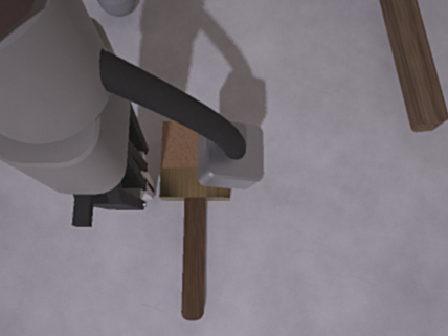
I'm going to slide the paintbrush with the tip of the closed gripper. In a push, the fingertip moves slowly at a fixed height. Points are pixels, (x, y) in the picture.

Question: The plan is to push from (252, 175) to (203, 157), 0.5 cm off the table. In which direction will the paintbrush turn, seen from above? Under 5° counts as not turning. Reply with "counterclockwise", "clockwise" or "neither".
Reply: counterclockwise
